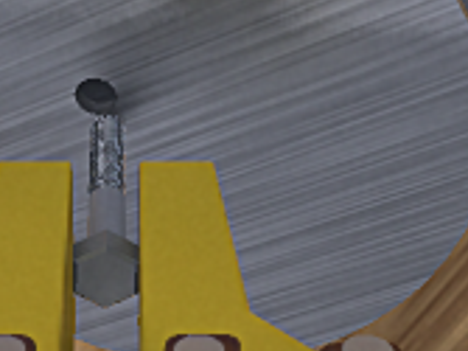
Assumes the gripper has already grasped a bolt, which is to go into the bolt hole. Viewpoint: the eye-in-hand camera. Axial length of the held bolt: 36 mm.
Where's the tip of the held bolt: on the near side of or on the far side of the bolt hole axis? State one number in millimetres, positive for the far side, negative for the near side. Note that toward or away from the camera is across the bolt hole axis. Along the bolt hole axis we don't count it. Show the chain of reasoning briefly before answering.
Tip at (108, 130), bolt hole at (96, 96)
Gap along the axis ≈ 2.6 mm
Pushed straight in, it lands at (111, 119)
Its miss has a component of 18.3 px to the far side
Scale that way ≈ 5.91 px/mm
Offset = 18.3 / 5.91 = 3.1 mm
Answer: 3.1

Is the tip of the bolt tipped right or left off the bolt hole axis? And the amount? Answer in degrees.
left, 6°

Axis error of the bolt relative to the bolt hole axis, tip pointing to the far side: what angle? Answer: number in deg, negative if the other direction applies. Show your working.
Tip at (108, 130)
30 mm back along its center line: (106, 249)
If it were straight, that would be at (72, 266)
The difference has a component of 23.9 px to the near side
At about 6.32 px/mm, that's 23.9 / 6.32 = 3.8 mm
Its back end leans asin(3.8 / 30) = 7° that way, so its tip points to the far side
Answer: 7
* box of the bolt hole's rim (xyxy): [74, 78, 117, 114]
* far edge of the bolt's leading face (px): (104, 144)
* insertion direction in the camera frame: [0.14, -0.57, 0.81]
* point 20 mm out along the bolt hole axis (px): (71, 180)
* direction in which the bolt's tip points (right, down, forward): [0.00, -0.50, 0.87]
